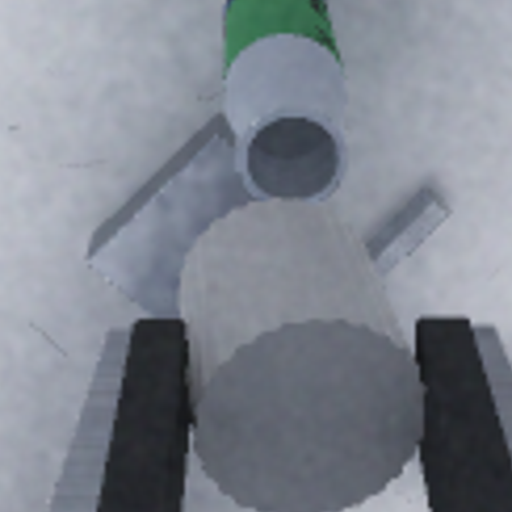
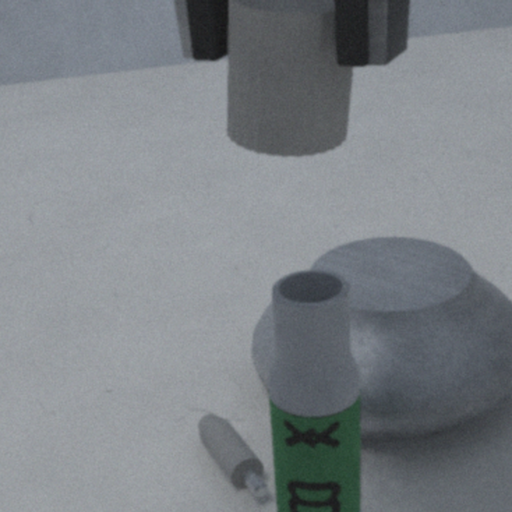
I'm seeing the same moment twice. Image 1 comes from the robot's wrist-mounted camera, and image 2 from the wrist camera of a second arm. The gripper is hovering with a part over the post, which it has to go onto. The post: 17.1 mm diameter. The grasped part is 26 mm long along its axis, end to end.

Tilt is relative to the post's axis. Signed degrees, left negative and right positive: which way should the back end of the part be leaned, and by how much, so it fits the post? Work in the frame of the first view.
-6°
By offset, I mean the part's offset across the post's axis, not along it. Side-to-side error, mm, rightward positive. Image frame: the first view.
-4 mm
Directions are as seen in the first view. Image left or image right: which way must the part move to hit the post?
Image right
